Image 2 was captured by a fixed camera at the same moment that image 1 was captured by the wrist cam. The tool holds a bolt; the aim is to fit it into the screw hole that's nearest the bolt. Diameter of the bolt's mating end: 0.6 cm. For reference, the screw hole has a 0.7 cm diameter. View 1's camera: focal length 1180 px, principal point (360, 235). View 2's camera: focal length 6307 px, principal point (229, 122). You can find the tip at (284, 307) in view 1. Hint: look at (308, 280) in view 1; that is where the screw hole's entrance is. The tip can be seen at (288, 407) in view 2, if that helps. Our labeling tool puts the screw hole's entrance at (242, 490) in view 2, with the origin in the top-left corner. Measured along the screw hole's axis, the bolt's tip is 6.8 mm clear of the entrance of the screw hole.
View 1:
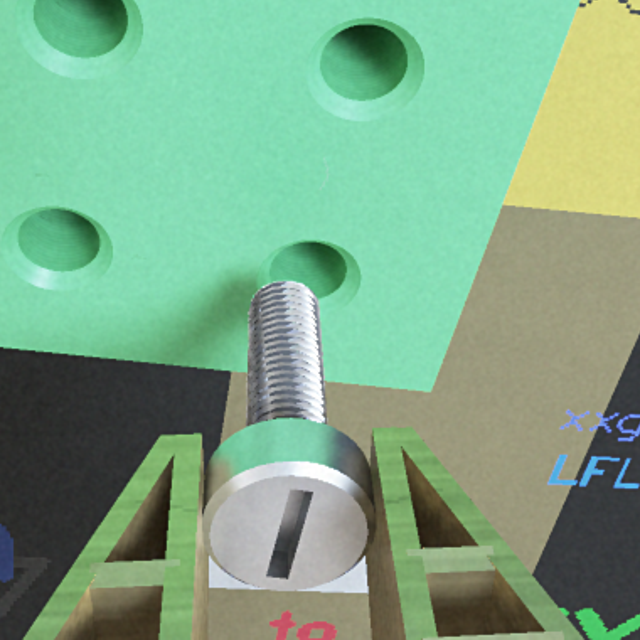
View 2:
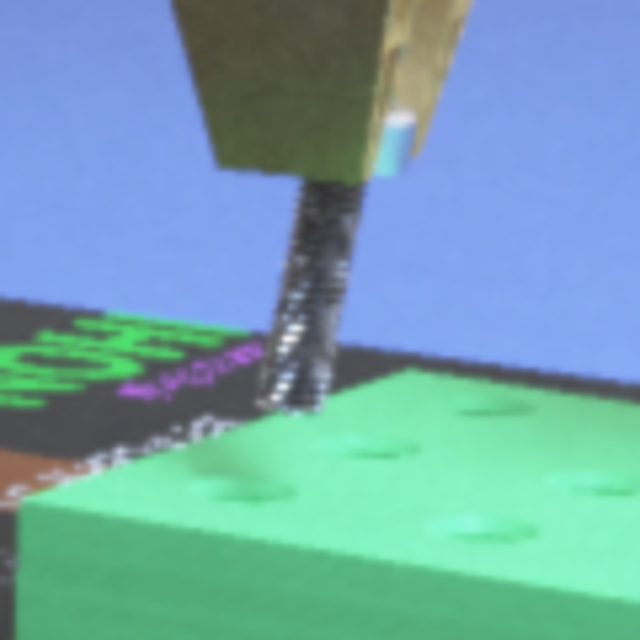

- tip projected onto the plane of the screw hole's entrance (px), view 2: (285, 488)

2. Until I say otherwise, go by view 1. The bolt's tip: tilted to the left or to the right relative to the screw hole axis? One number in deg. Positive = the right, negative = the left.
1

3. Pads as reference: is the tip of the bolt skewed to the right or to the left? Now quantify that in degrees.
right, 1 deg
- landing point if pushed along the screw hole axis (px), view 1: (281, 256)
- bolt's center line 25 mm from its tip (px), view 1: (288, 520)
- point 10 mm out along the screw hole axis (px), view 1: (314, 359)
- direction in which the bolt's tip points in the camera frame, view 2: [-0.19, 0.97, 0.18]

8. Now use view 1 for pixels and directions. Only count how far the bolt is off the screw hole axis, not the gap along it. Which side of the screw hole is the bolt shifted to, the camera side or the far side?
The camera side, 3.0 mm.

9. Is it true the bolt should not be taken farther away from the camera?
No
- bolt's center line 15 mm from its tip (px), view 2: (323, 232)
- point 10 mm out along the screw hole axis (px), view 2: (247, 370)

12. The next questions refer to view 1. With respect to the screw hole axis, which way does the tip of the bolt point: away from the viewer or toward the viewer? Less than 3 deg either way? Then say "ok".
away

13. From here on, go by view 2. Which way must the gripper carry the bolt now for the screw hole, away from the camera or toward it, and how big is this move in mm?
Toward the camera, 1.5 mm.

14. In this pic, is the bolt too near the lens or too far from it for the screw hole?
Too far
